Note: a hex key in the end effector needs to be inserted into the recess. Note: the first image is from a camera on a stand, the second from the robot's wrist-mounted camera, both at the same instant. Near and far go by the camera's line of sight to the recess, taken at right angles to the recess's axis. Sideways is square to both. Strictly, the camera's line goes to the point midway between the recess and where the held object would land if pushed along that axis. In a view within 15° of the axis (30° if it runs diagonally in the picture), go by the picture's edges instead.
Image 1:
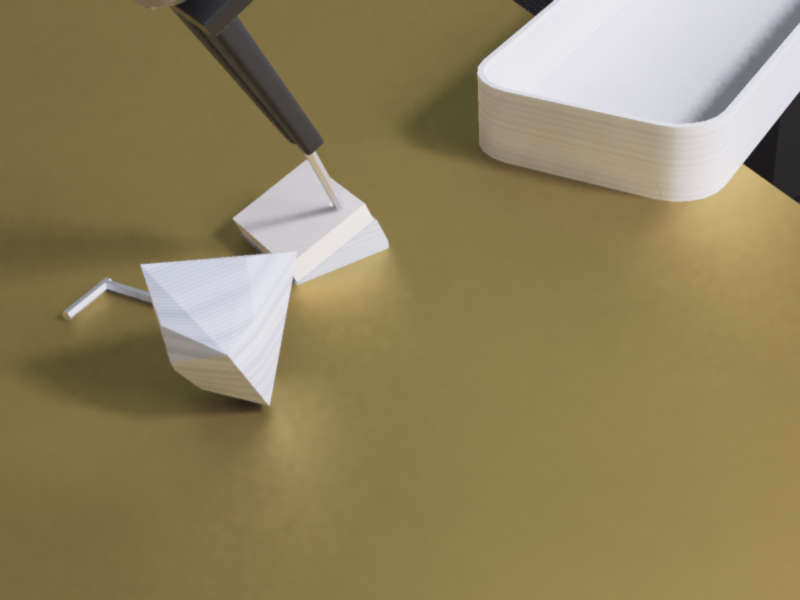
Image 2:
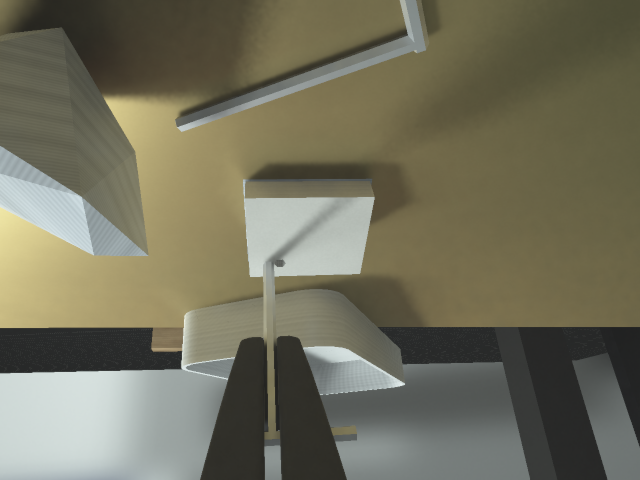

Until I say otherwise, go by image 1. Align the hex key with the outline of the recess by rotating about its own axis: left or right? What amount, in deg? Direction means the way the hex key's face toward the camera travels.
0°
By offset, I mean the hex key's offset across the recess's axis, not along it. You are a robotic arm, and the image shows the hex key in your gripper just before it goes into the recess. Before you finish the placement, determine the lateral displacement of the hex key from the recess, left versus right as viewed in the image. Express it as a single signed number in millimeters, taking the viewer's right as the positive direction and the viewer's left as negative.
+1 mm
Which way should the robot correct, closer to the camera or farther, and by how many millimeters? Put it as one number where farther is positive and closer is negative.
+4 mm
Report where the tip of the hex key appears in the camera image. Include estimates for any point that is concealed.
(340, 207)
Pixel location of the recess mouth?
(334, 202)
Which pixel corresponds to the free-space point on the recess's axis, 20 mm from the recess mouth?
(313, 165)
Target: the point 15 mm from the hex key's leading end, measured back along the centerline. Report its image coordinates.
(324, 178)
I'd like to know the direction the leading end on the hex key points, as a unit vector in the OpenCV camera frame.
[0.35, 0.63, 0.69]
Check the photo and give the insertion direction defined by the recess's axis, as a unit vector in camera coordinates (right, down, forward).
[0.35, 0.63, 0.69]
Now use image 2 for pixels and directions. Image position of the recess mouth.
(280, 263)
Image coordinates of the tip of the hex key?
(268, 264)
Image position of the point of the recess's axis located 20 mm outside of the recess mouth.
(282, 306)
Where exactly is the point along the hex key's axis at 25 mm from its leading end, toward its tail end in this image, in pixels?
(269, 319)
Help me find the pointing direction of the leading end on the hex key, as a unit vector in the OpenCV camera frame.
[-0.09, -0.70, 0.71]
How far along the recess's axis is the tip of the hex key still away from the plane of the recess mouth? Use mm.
0 mm
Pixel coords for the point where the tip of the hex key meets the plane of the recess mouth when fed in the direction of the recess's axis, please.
(268, 263)
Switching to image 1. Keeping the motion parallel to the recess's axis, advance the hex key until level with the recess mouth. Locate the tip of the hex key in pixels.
(340, 207)
